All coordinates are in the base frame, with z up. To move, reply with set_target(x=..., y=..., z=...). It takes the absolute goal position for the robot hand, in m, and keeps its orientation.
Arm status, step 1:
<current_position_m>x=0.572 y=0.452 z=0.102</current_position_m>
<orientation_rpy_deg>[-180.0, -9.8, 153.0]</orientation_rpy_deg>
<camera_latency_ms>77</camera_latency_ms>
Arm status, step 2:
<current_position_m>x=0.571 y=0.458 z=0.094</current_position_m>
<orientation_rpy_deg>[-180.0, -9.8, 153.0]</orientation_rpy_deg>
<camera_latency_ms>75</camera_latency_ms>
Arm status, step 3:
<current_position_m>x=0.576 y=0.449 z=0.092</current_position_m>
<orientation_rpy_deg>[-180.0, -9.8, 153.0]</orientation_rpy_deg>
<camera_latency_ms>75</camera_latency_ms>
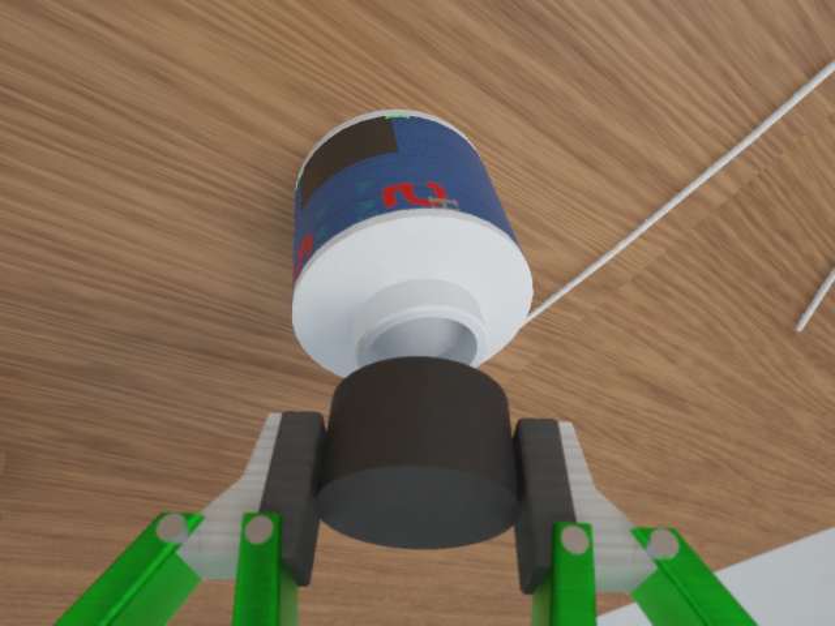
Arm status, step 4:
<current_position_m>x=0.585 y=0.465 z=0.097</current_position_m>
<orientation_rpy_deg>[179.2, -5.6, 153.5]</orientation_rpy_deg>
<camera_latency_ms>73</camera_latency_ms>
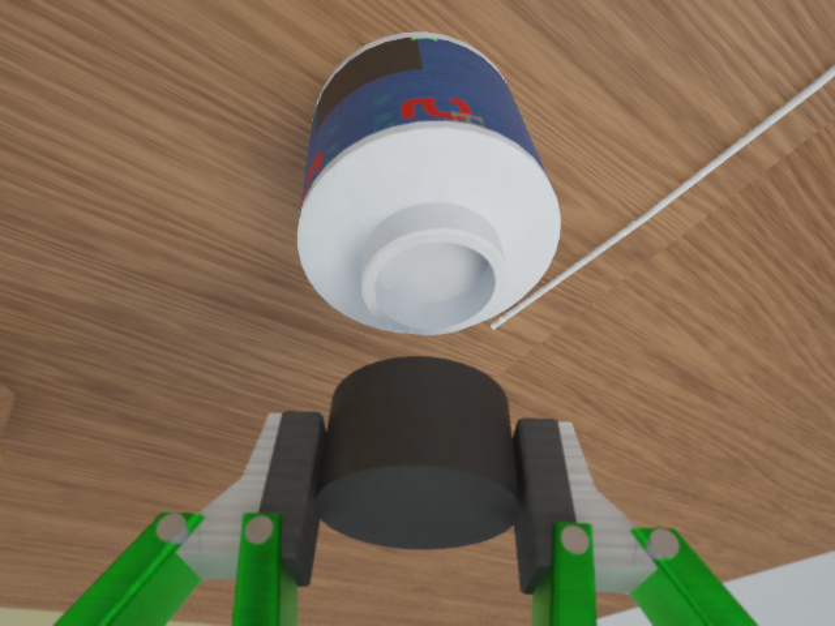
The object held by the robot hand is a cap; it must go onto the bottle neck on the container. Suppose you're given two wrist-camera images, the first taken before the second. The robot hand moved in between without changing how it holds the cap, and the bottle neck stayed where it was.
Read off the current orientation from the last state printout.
[179.2, -5.6, 153.5]
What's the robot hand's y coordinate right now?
0.465
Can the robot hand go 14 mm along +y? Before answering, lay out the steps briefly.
Now at x=0.585 y=0.465 z=0.097
Move by x=0.000 y=0.014 z=0.000
x: 0.585 + 0.000 = 0.585
y: 0.465 + 0.014 = 0.479
z: 0.097 + 0.000 = 0.097
Answer: set_target(x=0.585, y=0.479, z=0.097)
